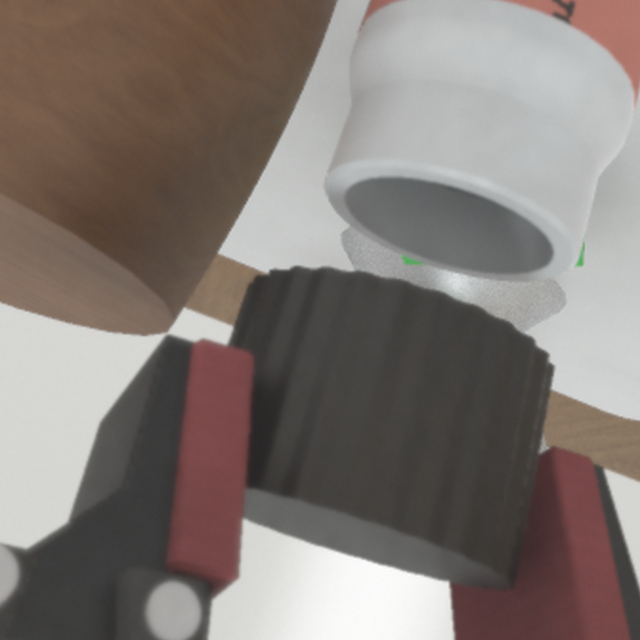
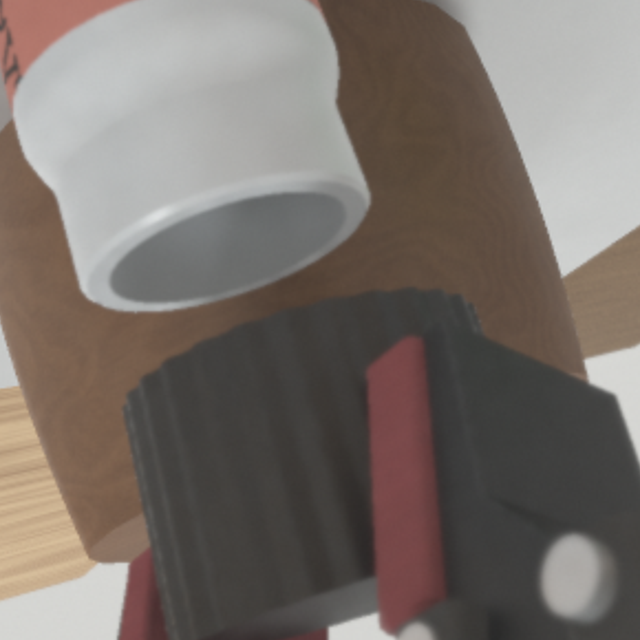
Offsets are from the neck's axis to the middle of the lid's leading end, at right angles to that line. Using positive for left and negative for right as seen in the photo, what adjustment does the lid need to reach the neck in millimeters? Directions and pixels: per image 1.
-2.1 mm
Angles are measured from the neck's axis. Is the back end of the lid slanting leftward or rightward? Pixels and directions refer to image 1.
It slants rightward.
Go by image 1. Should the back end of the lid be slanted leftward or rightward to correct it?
It should be slanted leftward.
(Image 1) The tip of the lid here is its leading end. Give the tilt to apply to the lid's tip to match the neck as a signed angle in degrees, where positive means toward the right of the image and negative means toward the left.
+2.2°
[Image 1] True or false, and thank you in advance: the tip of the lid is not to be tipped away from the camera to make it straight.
True
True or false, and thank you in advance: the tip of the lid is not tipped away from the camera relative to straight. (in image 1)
False
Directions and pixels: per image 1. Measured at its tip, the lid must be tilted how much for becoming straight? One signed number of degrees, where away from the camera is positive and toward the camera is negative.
-3.3°
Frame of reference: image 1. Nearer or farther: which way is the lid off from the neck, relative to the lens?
Farther
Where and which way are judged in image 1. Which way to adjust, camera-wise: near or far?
Near.
